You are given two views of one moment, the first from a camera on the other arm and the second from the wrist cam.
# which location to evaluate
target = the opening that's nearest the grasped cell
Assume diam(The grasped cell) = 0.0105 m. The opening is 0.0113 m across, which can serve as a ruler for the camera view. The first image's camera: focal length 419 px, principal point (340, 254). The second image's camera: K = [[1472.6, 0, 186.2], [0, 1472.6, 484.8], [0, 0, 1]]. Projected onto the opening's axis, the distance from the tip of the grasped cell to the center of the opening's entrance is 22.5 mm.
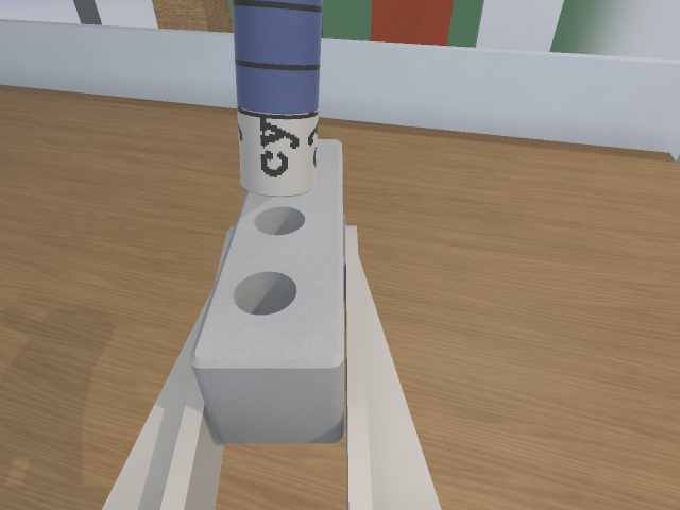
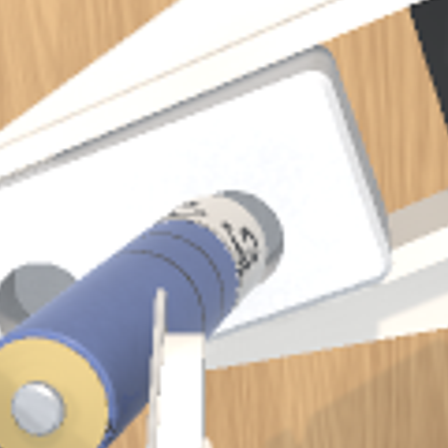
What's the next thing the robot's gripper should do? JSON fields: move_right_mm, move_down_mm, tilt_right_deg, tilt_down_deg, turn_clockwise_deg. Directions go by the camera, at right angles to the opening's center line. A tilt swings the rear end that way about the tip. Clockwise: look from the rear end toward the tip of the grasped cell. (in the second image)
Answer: {"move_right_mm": 0.3, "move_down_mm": 4.8, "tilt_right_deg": 11, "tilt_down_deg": 0, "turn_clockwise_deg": 0}
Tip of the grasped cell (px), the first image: (278, 185)
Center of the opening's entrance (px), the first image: (265, 292)
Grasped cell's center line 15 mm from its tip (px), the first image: (278, 71)
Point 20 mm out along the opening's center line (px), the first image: (250, 195)
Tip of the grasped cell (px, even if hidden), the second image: (213, 249)
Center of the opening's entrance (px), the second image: (232, 242)
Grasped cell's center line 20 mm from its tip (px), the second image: (148, 308)
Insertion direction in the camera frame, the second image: [0.10, -0.39, 0.91]
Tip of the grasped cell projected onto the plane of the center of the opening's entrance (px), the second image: (230, 198)
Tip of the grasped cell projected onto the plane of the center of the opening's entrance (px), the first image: (290, 297)
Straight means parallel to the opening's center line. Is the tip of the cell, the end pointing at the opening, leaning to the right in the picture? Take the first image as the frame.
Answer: No
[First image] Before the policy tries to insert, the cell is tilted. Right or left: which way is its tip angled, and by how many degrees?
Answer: Left, 6 degrees
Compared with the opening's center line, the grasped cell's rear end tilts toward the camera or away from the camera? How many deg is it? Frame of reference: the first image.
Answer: Away, 9°
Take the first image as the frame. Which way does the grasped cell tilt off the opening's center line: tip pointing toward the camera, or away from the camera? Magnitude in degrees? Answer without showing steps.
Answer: Toward, 9°
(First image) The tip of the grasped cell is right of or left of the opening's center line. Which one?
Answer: Right
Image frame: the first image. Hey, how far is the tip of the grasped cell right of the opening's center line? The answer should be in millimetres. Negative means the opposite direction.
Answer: 4
